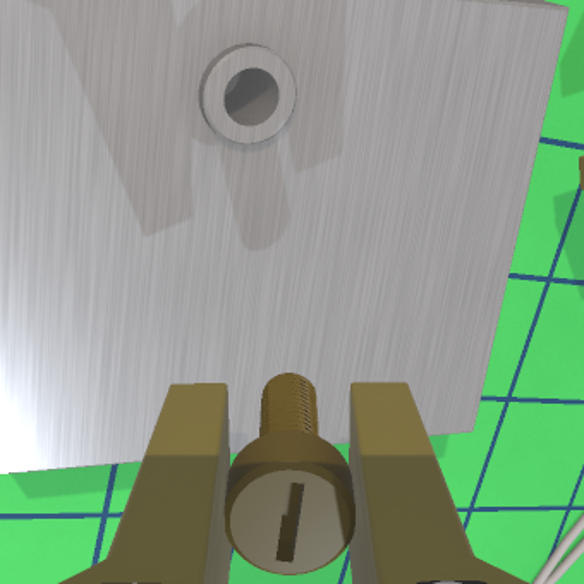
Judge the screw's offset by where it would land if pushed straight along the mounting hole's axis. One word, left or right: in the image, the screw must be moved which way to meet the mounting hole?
right

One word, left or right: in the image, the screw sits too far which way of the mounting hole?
left

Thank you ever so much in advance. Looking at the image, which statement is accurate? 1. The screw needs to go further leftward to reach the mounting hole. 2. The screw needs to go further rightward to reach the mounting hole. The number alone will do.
2

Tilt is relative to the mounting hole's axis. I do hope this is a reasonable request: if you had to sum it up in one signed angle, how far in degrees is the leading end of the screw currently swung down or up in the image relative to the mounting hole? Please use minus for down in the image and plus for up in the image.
-5°

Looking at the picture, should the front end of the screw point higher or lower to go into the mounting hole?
higher

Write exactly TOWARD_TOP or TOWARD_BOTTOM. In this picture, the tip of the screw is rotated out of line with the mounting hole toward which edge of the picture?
TOWARD_BOTTOM

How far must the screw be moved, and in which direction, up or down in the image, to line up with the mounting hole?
38.5 mm up

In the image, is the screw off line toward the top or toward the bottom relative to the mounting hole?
Toward the bottom

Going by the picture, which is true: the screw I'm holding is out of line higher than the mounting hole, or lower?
lower

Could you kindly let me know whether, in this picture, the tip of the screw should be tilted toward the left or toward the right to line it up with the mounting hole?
The tip should be tilted toward the left.

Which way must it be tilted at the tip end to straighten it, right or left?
left

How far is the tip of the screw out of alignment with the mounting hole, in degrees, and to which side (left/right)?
21 degrees, right
